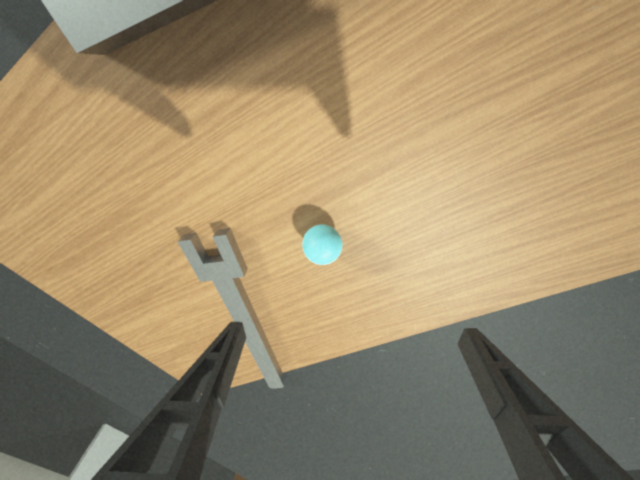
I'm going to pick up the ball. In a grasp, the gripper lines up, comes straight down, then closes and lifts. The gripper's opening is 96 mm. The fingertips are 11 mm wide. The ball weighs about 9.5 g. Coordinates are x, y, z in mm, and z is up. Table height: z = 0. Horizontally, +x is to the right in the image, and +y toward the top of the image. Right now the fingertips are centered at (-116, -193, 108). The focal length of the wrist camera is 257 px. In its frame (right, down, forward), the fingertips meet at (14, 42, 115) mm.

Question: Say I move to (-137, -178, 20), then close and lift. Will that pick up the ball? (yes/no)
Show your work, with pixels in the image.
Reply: Open fingertips: (248, 212) and (384, 213)
Their height above the table: 20 mm
Way in: clear.
Between the pads: nothing. They close 10 mm to the side of it.
Answer: no
